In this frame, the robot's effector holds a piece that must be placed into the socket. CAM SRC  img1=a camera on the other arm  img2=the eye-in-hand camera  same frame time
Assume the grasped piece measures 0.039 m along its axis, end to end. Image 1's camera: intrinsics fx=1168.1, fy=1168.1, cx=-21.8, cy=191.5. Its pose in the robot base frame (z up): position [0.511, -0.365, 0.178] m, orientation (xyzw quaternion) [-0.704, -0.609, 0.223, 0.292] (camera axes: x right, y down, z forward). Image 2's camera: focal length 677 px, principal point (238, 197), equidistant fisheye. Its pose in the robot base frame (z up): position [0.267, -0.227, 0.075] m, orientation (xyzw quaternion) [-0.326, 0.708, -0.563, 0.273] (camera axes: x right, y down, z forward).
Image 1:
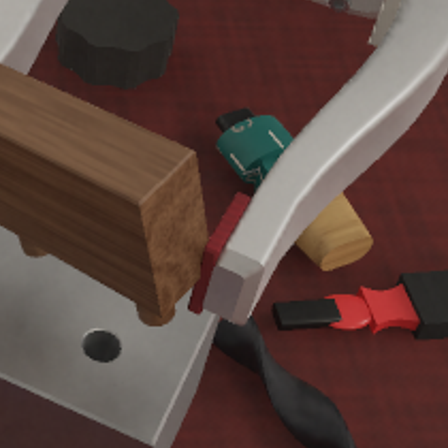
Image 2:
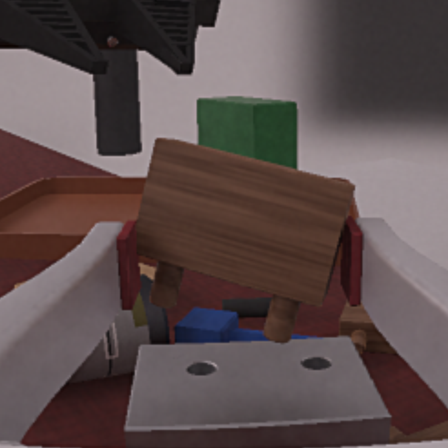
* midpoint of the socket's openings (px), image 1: (33, 315)
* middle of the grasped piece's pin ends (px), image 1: (95, 278)
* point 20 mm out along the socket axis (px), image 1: (42, 247)
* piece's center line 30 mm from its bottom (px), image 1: (66, 162)
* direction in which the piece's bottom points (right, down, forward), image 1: [0.23, 0.69, 0.69]
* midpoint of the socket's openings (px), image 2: (259, 365)
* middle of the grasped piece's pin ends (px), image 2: (217, 321)
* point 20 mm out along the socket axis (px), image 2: (258, 290)
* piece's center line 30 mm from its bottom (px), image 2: (248, 198)
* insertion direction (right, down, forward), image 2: [0.02, 0.98, 0.22]
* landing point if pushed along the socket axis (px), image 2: (219, 373)
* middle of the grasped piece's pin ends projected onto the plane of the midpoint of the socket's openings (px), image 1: (87, 323)
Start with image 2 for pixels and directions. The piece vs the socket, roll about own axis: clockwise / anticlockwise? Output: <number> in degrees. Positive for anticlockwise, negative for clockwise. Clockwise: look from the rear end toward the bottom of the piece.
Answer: -17.6
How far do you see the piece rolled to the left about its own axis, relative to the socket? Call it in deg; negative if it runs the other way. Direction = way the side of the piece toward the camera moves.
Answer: 17.6
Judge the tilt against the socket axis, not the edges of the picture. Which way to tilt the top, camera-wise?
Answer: Toward the camera.
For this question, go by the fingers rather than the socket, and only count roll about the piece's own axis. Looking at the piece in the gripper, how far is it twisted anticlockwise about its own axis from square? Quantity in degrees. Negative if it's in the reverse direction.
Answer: -13.7
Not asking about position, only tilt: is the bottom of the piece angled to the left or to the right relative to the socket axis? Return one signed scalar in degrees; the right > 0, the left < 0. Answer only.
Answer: -14.6
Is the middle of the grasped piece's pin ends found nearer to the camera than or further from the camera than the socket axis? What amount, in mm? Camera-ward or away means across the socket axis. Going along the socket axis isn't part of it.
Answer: nearer, 3.7 mm
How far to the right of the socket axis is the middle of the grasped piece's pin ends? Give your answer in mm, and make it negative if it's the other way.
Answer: -9.7
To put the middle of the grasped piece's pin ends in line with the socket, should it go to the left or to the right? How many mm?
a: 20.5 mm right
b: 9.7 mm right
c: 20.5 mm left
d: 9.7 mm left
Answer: b
